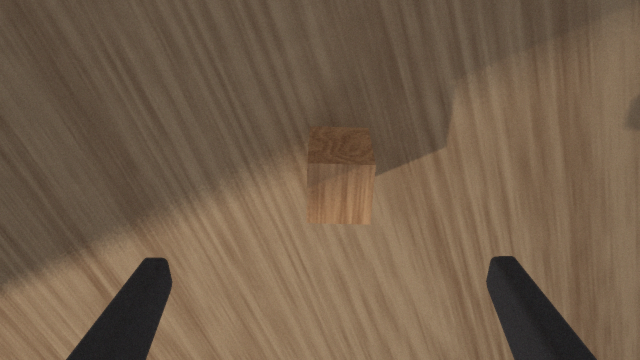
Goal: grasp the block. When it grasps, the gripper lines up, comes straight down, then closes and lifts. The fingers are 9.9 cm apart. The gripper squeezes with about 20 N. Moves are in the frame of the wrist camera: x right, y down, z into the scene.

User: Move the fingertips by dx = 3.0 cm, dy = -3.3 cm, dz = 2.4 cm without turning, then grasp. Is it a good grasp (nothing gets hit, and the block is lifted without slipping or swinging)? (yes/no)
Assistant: yes

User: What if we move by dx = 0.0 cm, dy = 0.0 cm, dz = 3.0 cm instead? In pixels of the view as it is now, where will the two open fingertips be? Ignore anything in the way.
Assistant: (195, 256) and (459, 255)

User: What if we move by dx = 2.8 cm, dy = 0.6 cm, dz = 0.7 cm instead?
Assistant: (263, 284) and (567, 284)
